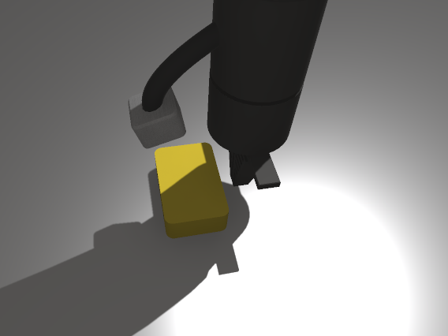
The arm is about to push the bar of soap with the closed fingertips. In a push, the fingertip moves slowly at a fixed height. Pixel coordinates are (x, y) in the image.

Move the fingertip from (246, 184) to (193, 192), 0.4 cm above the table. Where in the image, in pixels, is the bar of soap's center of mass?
(189, 188)

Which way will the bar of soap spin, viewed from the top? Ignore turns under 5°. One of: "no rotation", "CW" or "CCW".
no rotation
